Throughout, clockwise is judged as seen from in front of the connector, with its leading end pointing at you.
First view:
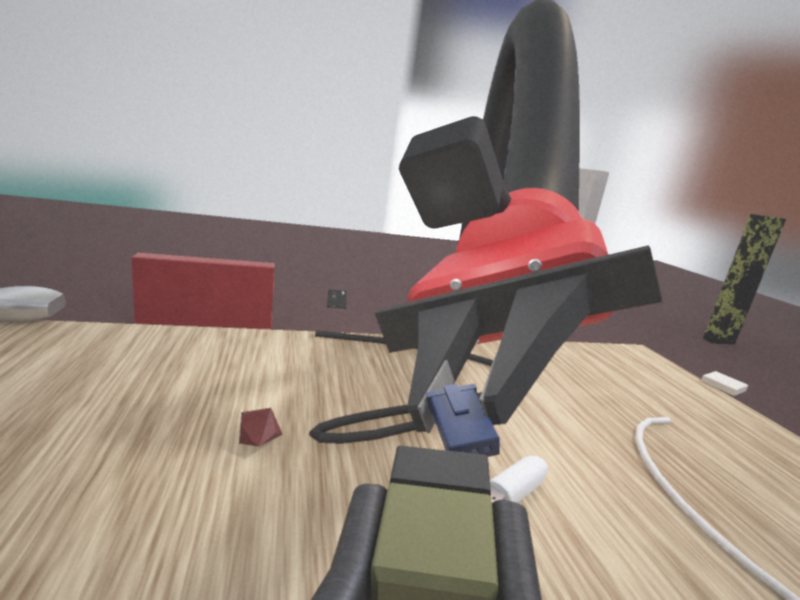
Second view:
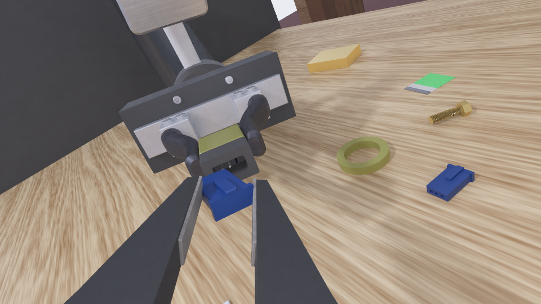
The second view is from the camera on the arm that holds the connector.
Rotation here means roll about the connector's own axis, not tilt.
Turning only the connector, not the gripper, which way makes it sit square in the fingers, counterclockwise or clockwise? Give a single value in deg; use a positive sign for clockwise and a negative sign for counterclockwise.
-18

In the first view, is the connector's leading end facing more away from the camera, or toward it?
toward
